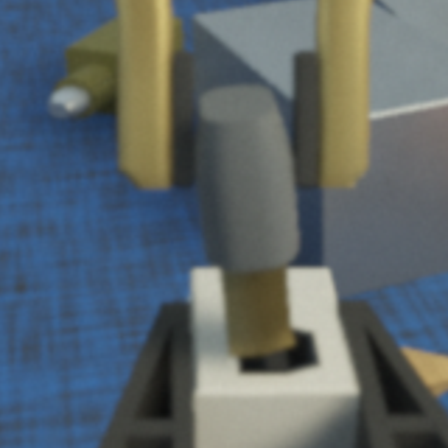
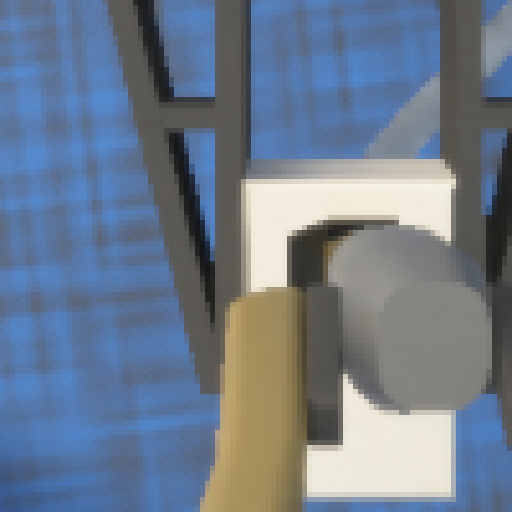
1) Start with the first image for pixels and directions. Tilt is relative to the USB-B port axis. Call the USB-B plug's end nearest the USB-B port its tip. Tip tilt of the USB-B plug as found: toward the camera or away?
As found, the tip is tilted 3° away from the camera.
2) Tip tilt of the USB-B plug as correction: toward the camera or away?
As correction, the tip should be tilted 3° toward the camera.
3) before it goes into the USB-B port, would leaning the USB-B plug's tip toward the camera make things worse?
no
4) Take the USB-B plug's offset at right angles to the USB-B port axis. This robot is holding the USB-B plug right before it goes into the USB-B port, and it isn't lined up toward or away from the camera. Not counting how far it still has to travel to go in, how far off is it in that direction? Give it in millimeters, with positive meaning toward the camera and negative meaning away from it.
+1 mm
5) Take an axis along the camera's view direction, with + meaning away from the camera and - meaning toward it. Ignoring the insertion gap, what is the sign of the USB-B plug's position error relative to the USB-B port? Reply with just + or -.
-
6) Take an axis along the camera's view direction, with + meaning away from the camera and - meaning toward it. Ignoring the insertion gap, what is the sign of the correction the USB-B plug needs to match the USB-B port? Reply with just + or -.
+
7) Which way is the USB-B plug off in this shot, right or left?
It's off to the left.
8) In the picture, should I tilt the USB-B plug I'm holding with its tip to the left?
Yes
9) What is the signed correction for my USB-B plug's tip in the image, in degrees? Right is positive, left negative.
-6°
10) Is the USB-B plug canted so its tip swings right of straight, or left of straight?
Right
